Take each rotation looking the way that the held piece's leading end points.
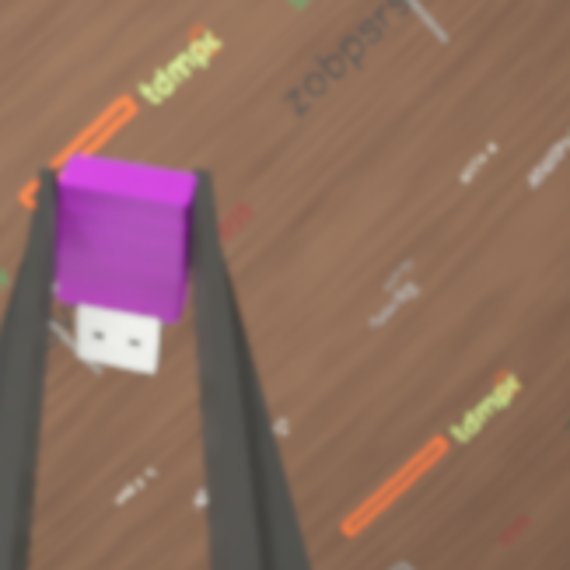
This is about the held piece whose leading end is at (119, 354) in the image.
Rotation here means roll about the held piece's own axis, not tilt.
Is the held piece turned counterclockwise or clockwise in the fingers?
clockwise
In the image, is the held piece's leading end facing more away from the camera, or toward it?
away
